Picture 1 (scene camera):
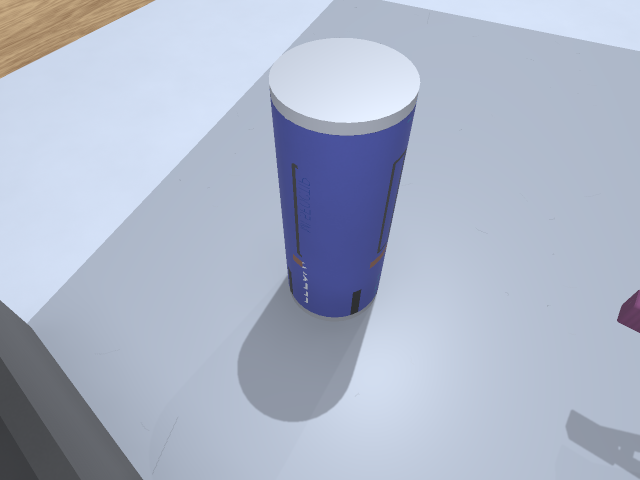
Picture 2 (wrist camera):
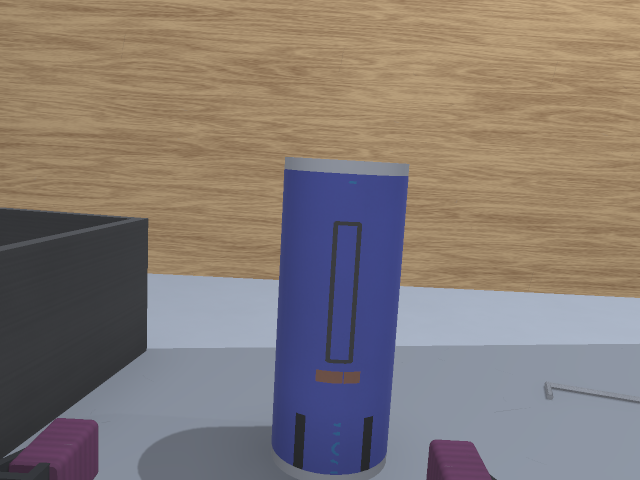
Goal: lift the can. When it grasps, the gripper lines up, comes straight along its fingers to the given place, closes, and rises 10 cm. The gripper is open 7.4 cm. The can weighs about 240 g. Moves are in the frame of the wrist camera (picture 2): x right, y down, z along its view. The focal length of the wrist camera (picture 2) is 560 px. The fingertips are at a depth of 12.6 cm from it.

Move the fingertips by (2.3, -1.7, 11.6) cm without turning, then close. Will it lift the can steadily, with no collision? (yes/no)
yes
